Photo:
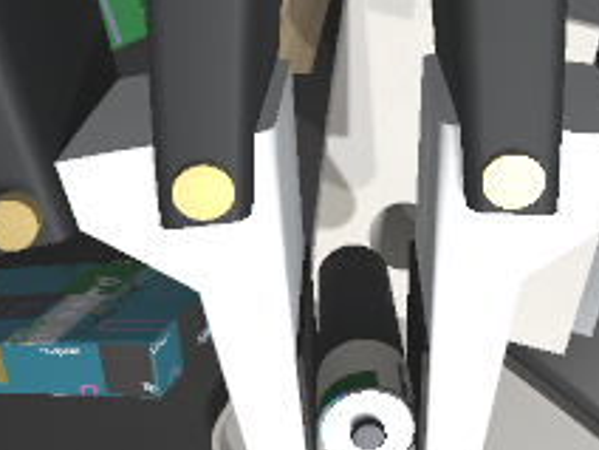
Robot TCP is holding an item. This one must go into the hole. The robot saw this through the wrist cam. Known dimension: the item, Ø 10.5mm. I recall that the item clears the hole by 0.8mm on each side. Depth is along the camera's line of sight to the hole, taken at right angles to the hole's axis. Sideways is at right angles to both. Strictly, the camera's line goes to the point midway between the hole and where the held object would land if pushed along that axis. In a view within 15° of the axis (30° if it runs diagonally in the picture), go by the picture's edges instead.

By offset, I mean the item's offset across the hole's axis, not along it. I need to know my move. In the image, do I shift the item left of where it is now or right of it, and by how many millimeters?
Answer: Right of it, 3 mm
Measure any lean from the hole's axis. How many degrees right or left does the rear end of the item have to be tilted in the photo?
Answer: 14° left.
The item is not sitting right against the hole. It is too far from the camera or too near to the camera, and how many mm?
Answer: Too far from the camera, by 5 mm.
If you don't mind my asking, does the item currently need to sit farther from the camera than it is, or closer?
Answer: closer
